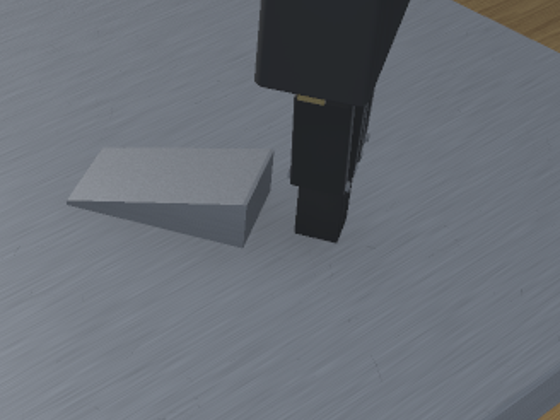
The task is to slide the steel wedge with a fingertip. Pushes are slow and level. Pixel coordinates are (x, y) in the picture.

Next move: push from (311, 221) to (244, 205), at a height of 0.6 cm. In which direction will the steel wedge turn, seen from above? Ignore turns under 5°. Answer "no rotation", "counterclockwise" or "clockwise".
no rotation
